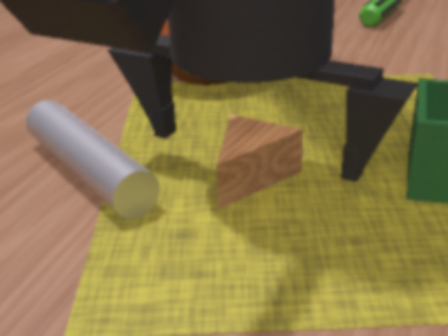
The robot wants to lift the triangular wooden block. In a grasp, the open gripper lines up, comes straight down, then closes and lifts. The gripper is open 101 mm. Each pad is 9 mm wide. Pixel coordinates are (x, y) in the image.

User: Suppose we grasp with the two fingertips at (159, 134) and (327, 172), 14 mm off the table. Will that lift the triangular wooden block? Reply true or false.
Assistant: true
